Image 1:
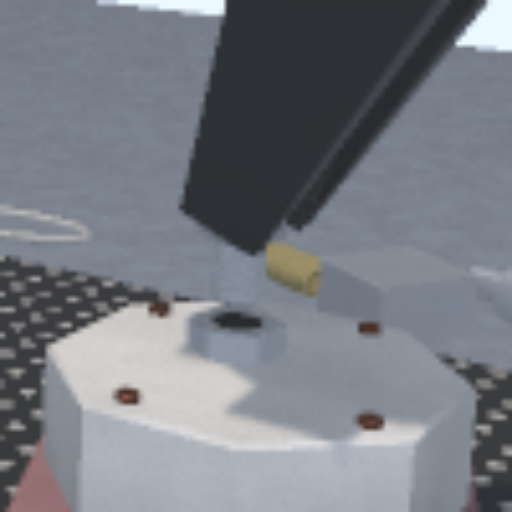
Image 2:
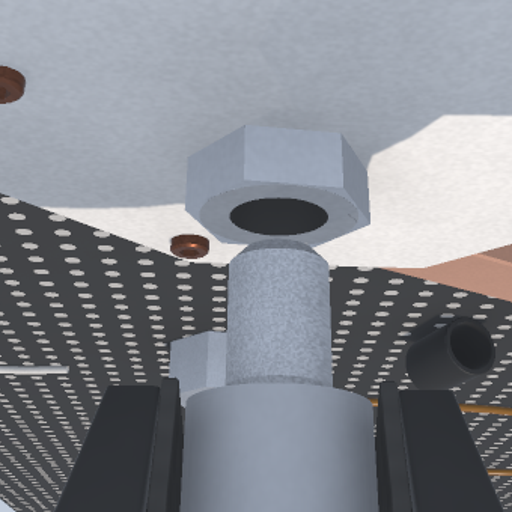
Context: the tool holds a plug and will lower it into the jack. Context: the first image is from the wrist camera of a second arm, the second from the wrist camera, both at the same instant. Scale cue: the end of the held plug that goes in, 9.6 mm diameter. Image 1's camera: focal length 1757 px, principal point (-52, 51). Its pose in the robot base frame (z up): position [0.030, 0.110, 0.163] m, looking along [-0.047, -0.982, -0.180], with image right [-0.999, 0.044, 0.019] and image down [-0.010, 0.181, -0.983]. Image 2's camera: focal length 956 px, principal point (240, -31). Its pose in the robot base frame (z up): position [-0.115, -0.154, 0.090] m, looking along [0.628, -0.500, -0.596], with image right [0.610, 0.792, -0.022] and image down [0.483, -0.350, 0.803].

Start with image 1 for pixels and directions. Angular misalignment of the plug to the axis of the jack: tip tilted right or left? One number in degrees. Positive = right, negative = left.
0
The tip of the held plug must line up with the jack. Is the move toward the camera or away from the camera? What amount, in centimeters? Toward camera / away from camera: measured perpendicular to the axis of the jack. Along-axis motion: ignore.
0.0 cm
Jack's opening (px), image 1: (237, 321)
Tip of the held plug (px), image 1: (237, 303)
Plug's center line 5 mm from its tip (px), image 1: (239, 278)
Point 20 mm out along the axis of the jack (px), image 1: (242, 219)
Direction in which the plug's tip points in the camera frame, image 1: [-0.02, 0.98, 0.18]
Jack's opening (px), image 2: (278, 217)
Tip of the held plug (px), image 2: (278, 251)
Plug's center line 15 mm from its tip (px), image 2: (278, 418)
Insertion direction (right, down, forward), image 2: [0.02, -0.80, 0.60]
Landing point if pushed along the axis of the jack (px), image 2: (278, 217)
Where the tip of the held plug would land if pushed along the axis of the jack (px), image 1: (236, 321)
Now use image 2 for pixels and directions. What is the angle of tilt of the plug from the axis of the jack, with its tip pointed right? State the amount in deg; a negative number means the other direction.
0
